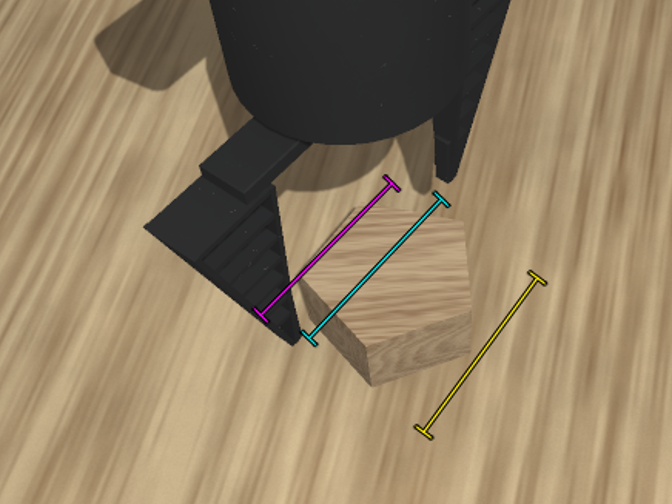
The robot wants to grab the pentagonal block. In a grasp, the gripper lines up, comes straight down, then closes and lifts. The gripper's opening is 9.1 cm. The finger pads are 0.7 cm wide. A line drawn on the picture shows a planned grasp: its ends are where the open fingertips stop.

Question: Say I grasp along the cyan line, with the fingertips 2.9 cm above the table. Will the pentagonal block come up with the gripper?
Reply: Yes.
